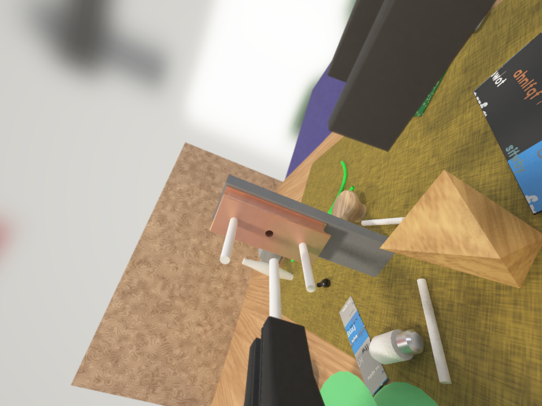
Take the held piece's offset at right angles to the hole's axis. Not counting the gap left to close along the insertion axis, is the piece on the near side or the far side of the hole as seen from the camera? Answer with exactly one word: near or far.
near

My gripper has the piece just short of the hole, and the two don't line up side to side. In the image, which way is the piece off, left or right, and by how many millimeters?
Right, 3.1 mm

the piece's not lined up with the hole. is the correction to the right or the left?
to the left
